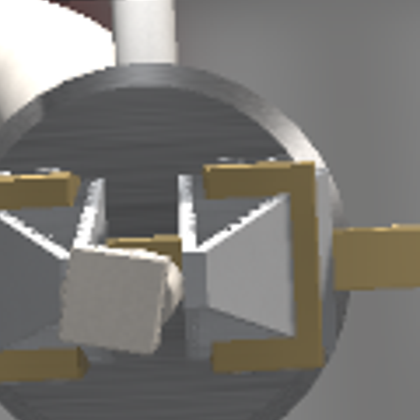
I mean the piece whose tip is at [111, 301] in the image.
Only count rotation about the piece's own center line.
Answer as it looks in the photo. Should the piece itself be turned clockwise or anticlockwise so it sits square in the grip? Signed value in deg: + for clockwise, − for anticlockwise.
-11

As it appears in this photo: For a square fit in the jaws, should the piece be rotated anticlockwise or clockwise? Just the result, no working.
anticlockwise

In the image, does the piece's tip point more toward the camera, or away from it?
toward

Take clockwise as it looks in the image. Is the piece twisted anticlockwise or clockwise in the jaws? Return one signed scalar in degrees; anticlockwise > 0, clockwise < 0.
-11

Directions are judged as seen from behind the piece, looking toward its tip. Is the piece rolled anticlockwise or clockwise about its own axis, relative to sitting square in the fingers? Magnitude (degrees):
anticlockwise, 11°
